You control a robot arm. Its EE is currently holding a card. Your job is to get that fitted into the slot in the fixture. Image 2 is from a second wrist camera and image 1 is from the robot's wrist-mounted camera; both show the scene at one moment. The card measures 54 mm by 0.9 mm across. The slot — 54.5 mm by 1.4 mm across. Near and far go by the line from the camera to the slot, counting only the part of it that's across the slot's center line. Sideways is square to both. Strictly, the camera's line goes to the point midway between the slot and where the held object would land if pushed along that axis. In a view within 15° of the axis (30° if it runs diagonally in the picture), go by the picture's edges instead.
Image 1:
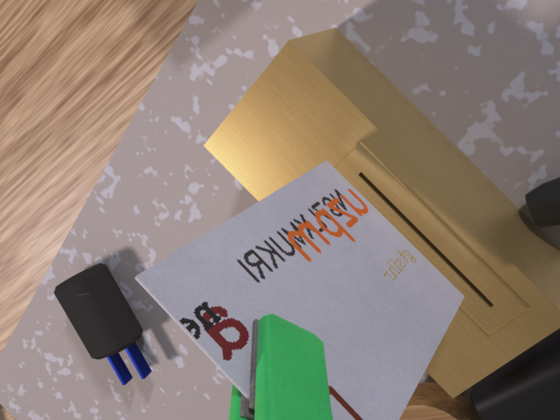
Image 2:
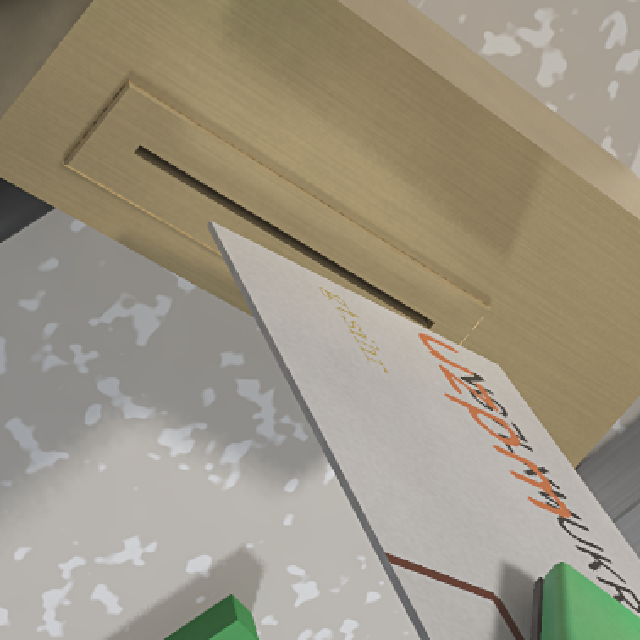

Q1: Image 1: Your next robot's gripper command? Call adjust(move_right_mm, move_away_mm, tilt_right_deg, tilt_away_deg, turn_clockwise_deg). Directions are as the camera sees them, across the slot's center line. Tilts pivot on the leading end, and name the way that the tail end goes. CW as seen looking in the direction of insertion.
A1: adjust(9.4, 2.0, 4, -1, 2)
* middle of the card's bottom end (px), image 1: (393, 227)
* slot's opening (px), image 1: (425, 239)
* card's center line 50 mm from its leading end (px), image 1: (322, 302)
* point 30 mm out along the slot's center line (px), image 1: (403, 282)
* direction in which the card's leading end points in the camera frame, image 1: [0.45, -0.30, 0.84]
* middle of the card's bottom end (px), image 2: (362, 299)
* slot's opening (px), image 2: (294, 243)
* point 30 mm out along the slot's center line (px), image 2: (344, 358)
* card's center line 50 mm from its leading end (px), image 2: (502, 519)
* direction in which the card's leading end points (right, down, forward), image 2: [-0.41, -0.45, 0.79]
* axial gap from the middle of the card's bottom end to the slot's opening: 8 mm
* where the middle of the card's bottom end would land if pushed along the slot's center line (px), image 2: (348, 269)
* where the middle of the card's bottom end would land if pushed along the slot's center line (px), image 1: (400, 217)
